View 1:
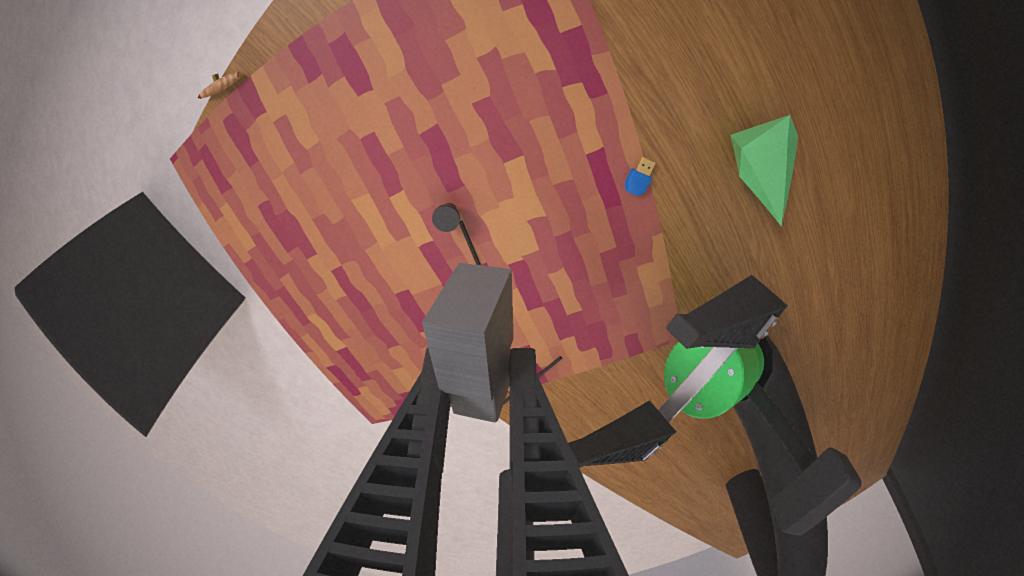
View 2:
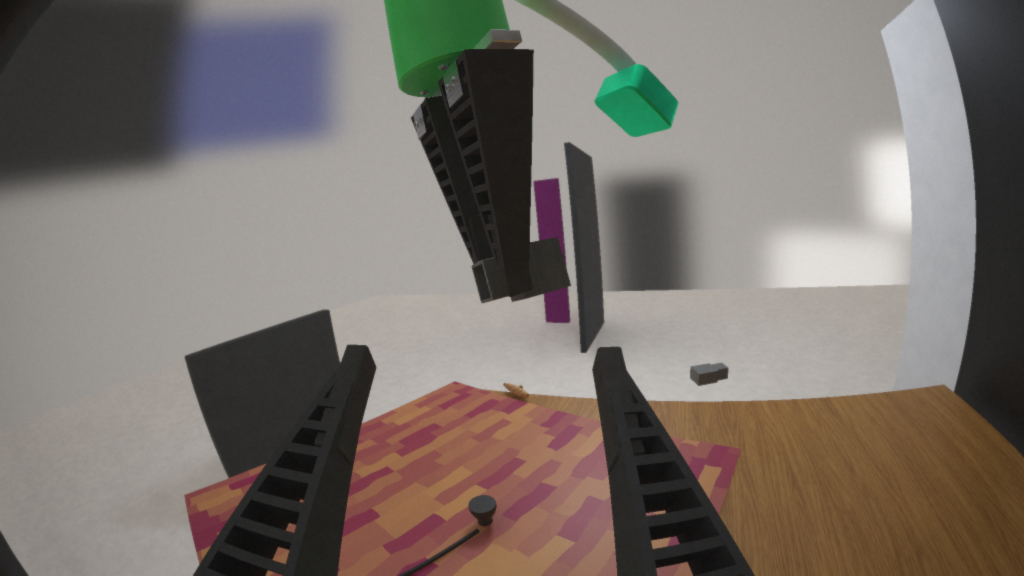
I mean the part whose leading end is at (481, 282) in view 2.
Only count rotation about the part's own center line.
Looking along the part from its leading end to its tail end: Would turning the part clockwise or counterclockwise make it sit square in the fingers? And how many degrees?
Clockwise, 14 deg
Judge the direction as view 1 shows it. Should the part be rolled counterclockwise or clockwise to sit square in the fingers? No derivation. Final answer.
Counterclockwise
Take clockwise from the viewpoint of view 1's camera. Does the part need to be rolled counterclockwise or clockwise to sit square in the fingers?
Counterclockwise
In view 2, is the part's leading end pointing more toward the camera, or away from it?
Toward
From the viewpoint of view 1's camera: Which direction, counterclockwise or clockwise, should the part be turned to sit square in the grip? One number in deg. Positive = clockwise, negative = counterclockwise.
-14
